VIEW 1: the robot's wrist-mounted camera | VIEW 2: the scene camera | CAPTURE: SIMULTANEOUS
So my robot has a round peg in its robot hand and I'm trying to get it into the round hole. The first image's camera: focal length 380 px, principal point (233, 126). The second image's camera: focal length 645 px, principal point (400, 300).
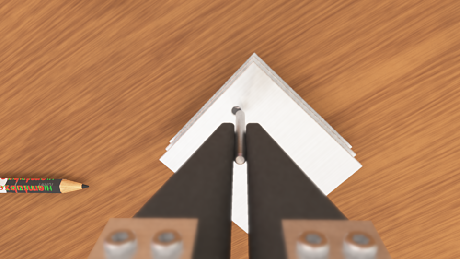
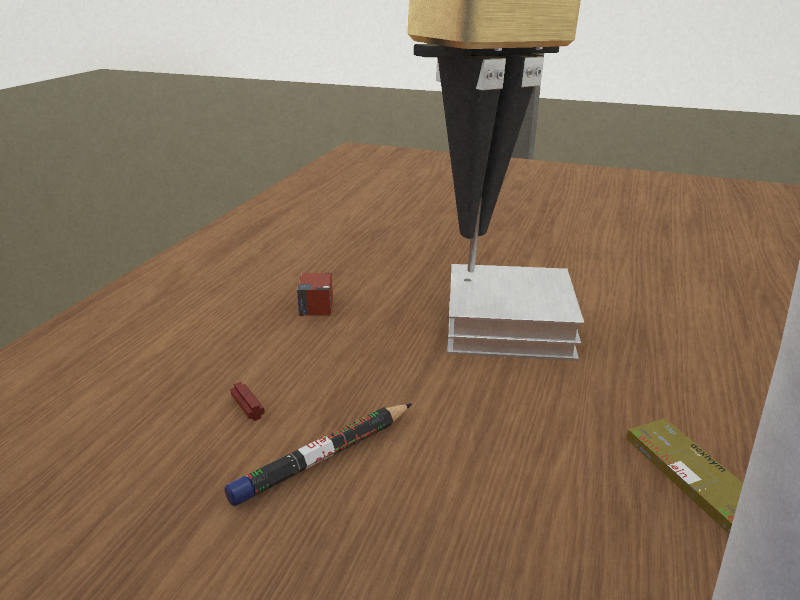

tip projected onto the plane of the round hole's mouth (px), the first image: (240, 111)
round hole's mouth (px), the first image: (236, 111)
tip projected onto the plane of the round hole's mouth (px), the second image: (470, 278)
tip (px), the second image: (470, 271)
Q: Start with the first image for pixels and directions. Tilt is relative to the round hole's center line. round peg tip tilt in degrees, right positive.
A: -3
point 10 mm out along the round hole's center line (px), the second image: (468, 266)
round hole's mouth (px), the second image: (467, 279)
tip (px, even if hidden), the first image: (240, 114)
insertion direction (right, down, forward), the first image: [0.07, -0.35, 0.93]
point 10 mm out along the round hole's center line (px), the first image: (234, 117)
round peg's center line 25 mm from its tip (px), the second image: (474, 238)
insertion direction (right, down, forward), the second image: [0.00, 0.88, 0.47]
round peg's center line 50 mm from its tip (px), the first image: (240, 154)
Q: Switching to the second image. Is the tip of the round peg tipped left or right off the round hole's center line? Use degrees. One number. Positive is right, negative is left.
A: -2
